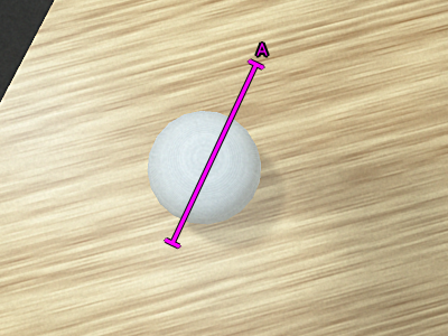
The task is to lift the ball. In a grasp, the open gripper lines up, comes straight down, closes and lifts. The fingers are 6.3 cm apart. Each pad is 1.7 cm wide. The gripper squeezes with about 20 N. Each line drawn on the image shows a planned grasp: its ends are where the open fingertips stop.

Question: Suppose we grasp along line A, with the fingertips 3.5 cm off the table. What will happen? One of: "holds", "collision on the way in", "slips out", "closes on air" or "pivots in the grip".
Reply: slips out
